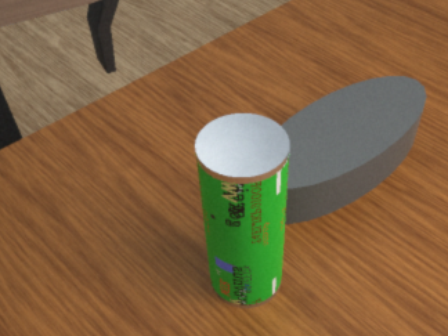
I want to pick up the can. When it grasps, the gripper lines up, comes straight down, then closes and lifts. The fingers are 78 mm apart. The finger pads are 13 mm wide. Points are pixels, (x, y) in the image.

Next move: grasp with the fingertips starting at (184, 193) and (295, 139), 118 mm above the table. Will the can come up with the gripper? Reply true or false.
true
